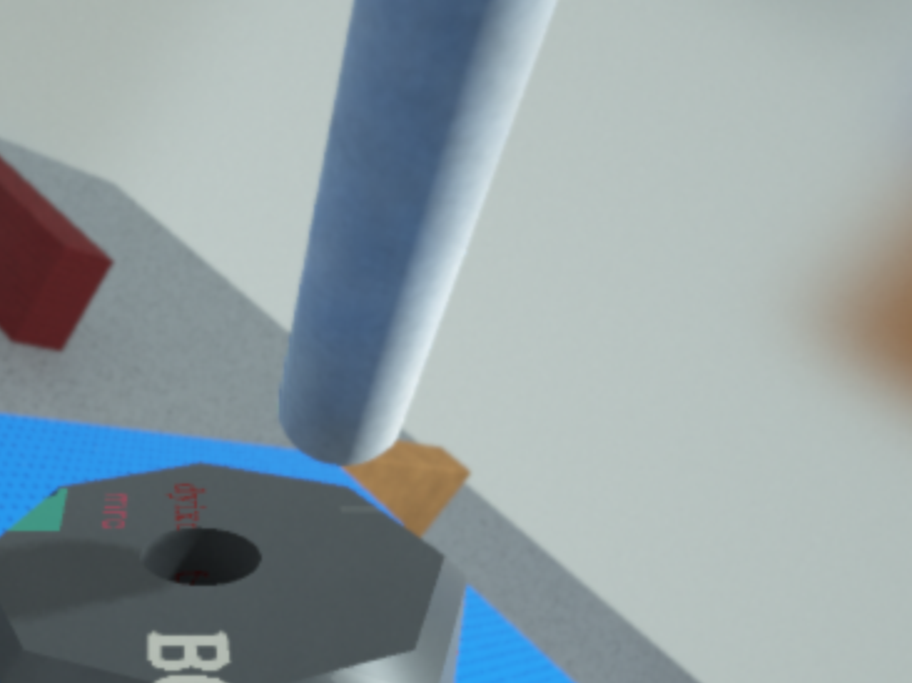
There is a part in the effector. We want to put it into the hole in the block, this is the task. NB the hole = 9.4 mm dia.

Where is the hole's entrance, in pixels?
(200, 555)
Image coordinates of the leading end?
(336, 419)
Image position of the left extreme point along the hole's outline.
(141, 552)
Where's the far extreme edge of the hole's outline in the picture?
(205, 527)
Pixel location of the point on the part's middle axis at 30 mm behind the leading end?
(441, 39)
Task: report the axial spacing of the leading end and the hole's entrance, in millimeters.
12.5 mm
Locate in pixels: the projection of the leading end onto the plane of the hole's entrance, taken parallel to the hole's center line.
(325, 574)
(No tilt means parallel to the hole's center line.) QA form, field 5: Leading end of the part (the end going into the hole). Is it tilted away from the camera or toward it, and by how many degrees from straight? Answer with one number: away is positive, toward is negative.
32°
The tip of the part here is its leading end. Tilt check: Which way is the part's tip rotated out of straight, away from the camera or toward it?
The tip is rotated 32° away from the camera.
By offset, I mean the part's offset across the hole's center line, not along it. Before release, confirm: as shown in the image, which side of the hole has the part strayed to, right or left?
Right
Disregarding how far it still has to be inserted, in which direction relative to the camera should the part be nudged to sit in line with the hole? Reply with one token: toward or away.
away
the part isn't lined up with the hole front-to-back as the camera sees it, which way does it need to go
back, away from the camera
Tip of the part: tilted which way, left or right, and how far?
5° to the left
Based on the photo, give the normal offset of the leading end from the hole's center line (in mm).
9.8 mm
